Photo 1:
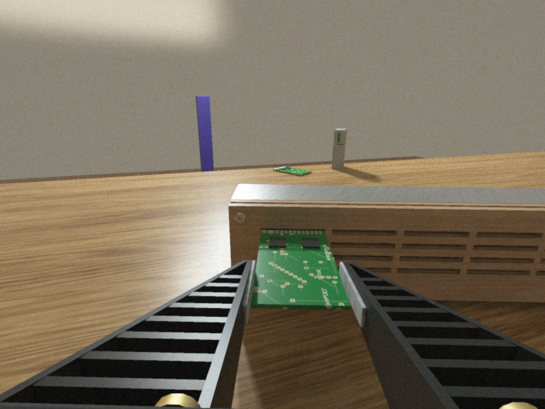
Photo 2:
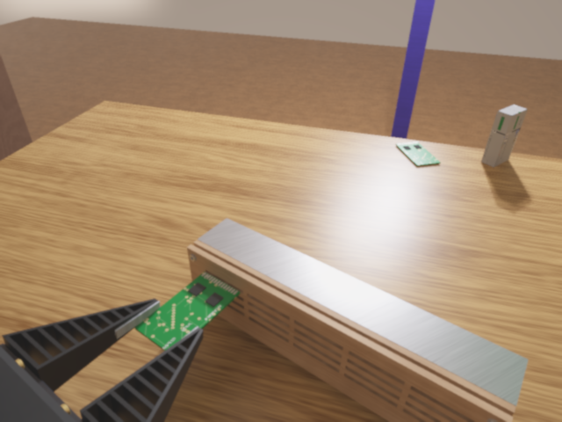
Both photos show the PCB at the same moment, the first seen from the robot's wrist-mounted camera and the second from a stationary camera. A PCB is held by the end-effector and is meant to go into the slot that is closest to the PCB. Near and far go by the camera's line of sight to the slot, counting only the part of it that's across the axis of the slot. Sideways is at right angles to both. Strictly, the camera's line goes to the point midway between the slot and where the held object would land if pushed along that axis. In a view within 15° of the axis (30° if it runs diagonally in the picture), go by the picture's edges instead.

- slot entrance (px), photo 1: (292, 231)
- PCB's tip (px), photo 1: (292, 231)
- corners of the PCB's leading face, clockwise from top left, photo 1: (261, 229), (324, 230), (323, 233), (261, 232)
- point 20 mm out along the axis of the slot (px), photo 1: (295, 251)
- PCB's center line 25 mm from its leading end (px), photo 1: (295, 257)
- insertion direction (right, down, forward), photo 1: [0.02, -0.33, 0.94]
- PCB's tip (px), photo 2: (222, 282)
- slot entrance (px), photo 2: (223, 281)
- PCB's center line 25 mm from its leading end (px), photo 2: (193, 307)
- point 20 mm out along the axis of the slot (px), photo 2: (201, 301)
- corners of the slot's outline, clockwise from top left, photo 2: (205, 269), (243, 290), (243, 294), (206, 273)
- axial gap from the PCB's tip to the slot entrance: 1.5 mm
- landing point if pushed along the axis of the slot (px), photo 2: (223, 280)
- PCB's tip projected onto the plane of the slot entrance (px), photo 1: (292, 230)
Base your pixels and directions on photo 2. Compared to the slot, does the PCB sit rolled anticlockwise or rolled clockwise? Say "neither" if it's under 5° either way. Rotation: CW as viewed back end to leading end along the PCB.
neither
